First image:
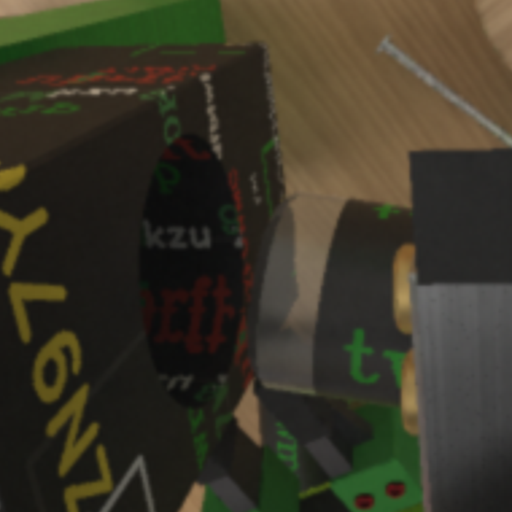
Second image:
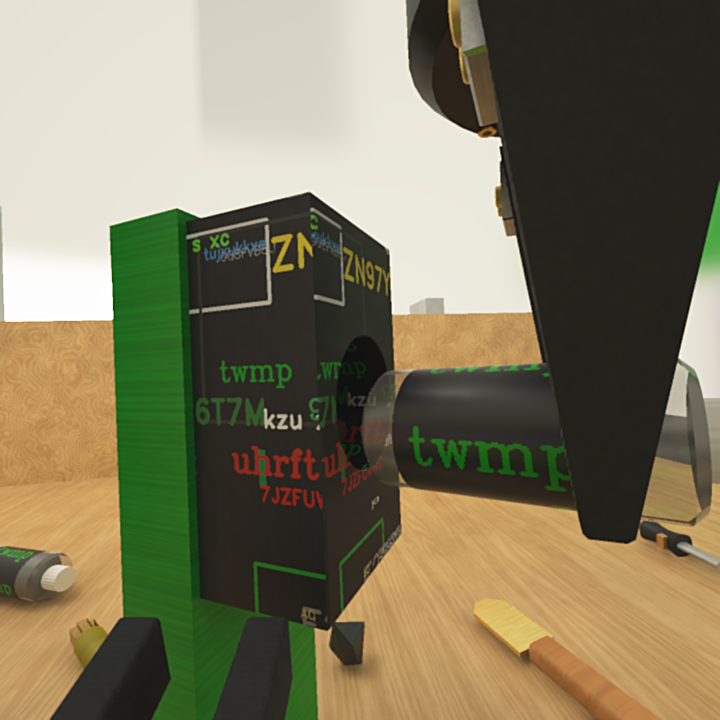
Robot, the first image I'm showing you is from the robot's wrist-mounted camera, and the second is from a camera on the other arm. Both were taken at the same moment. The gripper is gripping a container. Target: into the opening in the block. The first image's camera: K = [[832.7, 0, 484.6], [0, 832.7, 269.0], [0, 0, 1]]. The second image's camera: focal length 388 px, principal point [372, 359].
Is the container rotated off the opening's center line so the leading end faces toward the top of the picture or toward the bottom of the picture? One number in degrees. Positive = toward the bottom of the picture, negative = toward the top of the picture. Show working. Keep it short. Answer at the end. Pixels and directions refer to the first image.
Leading end at [273, 286]
10 mm back along its center line: [338, 296]
If it were straight, that would be at [338, 285]
The difference has a component of 11.1 px toward the bottom of the picture
At about 6.58 px/mm, that's 11.1 / 6.58 = 1.7 mm
Its rear end leans asin(1.7 / 10) = 10° that way, so its leading end points toward the top of the picture
Answer: -10
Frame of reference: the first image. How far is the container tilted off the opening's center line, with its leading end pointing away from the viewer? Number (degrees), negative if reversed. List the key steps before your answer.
If it were straight, the container would be seen about 74° from end-on
It's seen about 77° from end-on
Its rear end leans 77 - 74 = 3° away from the viewer, so its leading end points toward the viewer
Answer: -3
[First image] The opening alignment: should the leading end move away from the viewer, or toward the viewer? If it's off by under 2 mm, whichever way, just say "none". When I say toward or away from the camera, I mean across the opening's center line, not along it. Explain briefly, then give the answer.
The first image: leading end at [273, 286], opening at [199, 271]
The second image: leading end at [388, 426], opening at [367, 401]
Let g be the gap along the axis, d the offset away from the first image's camera, and s the offset downward in the first image
s ≈ 2.4 mm
In the first image it looks 10.5 mm out along the axis: 0.94 g + 0.35 d = 10.5
In the second image it looks 6.7 mm across the axis (down is positive): 0.96 d - 0.29 s = 6.7
Solving: g = 8.3 mm, d = 7.7 mm
Answer: Toward
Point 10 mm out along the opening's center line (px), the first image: [268, 270]
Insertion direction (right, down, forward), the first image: [-1.00, 0.01, 0.03]
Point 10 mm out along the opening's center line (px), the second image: [400, 401]
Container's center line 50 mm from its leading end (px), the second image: [602, 435]
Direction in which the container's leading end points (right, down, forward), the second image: [-0.84, 0.06, 0.54]
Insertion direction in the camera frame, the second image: [-0.92, 0.04, 0.39]
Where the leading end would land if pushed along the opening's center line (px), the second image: [360, 425]
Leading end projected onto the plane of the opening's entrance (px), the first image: [218, 287]
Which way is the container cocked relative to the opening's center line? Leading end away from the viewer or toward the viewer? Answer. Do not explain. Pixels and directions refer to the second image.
Away
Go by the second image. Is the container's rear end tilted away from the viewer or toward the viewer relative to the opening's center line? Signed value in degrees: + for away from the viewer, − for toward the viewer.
-10
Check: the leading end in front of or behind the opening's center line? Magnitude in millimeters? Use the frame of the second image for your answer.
In front, 4.4 mm
